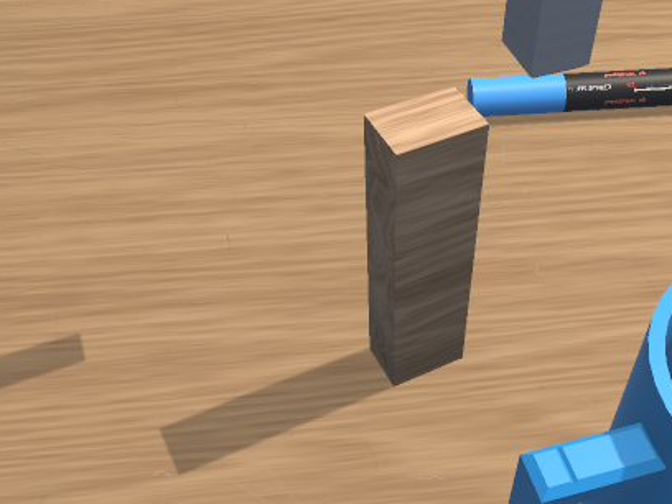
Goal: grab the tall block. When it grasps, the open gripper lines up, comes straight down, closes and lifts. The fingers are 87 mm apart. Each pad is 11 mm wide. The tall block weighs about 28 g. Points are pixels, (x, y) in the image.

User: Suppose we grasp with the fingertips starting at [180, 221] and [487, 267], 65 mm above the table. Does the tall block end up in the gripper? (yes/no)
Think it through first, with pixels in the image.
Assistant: Way in: clear.
The fingers overlap it by 34 mm from their tips.
They only catch its edge, so the first finger pushes it aside.
Answer: no
